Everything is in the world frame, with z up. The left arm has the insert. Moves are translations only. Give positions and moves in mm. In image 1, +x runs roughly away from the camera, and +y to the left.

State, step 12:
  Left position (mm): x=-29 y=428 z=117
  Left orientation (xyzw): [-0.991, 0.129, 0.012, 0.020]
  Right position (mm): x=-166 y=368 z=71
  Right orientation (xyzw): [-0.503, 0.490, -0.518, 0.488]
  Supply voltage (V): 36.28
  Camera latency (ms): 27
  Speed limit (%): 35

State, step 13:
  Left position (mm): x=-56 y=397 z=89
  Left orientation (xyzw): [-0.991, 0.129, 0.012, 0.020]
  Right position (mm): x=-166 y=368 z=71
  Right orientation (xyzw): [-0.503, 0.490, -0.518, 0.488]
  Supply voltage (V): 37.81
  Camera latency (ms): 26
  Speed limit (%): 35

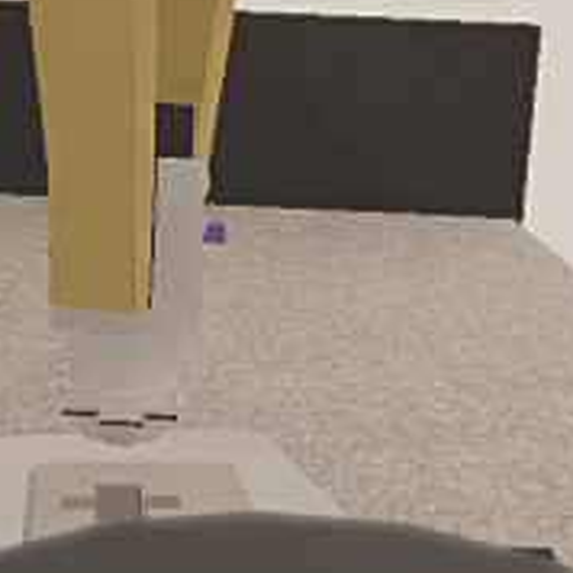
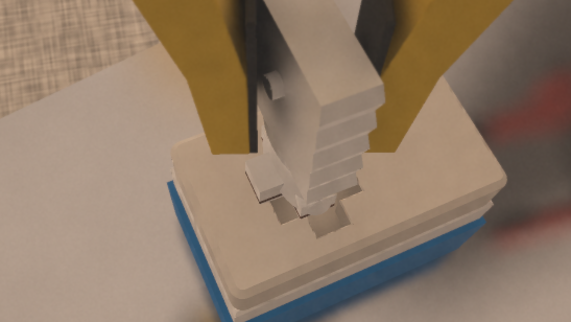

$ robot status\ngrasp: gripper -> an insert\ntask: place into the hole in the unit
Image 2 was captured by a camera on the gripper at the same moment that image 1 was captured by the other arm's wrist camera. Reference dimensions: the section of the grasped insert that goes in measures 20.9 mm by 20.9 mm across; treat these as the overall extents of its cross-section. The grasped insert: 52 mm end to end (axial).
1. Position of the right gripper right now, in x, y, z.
x=-166 y=368 z=71
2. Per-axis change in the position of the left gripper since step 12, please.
x=-27 y=-31 z=-28
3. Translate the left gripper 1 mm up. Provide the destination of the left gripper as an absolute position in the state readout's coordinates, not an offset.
x=-56 y=397 z=90
